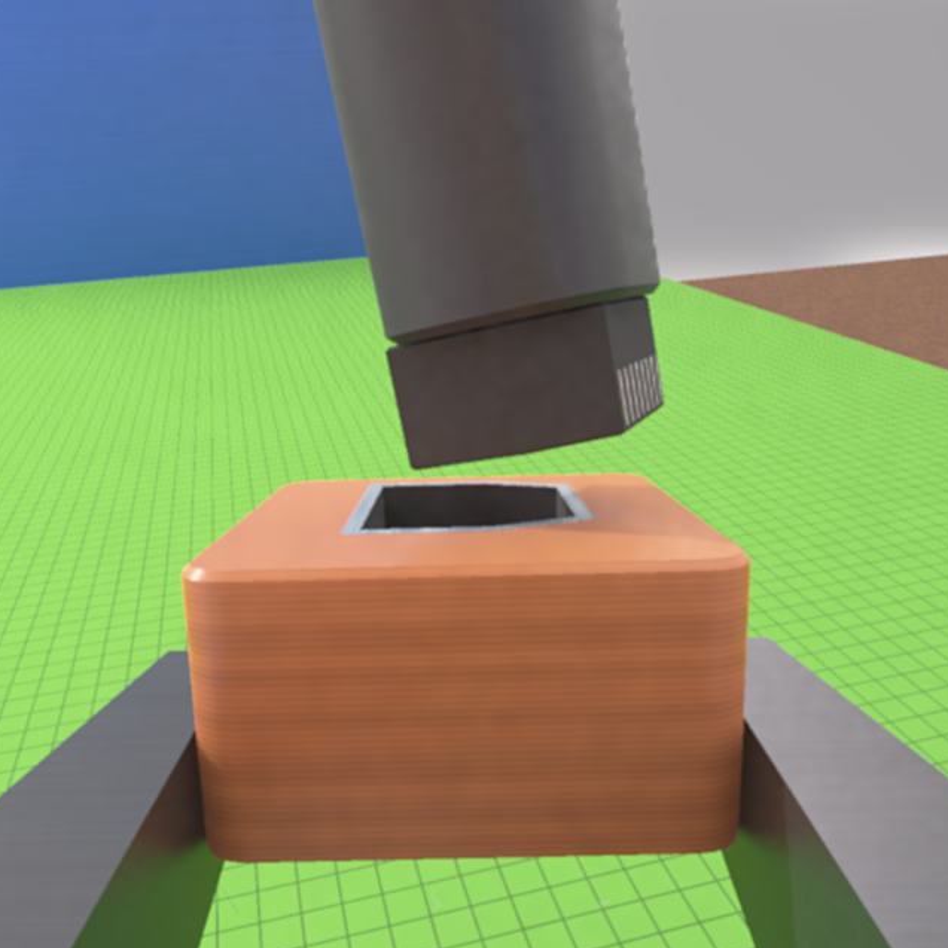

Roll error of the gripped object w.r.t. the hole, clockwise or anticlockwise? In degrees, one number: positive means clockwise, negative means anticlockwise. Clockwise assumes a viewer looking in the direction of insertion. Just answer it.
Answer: 24

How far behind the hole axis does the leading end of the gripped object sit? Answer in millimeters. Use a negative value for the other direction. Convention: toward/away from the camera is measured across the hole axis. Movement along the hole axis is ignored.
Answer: -1.8

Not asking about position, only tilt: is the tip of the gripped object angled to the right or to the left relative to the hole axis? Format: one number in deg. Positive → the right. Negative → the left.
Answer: 10

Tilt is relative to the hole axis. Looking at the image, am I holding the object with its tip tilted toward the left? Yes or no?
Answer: No

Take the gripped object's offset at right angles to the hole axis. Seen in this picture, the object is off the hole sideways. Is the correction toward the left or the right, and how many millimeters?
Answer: Toward the left, 6.1 mm

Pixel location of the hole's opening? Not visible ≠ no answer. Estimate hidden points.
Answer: (468, 503)

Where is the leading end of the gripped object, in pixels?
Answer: (550, 434)

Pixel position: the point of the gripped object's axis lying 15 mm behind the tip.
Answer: (512, 221)

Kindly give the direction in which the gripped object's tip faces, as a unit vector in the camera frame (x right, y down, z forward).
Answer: [0.20, 0.96, 0.20]

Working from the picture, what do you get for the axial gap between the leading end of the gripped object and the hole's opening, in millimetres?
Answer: 5.3 mm

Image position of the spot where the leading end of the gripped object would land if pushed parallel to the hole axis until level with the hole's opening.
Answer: (551, 506)

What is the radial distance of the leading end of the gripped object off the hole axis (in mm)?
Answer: 6.4 mm
